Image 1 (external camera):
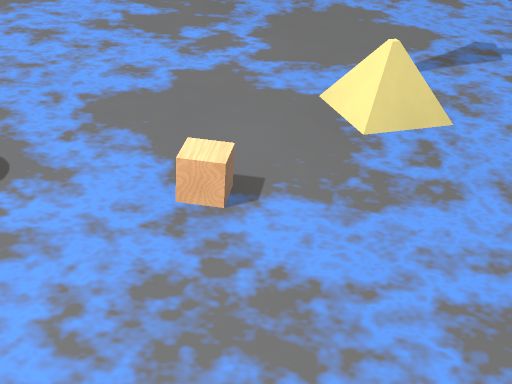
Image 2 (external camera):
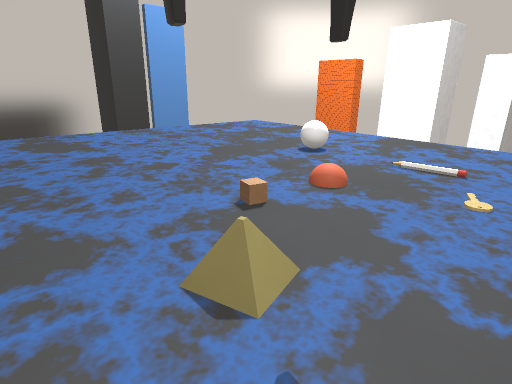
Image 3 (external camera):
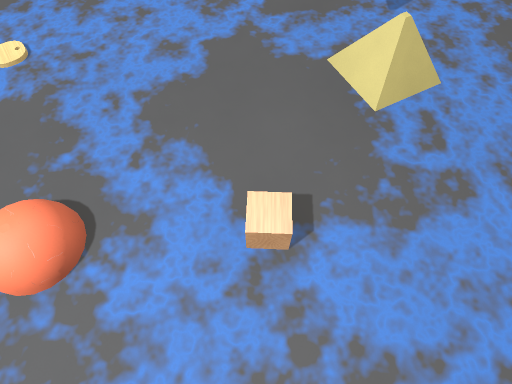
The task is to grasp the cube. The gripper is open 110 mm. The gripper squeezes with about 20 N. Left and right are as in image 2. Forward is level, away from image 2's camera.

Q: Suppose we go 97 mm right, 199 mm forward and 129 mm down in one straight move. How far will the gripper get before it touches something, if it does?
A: All the way
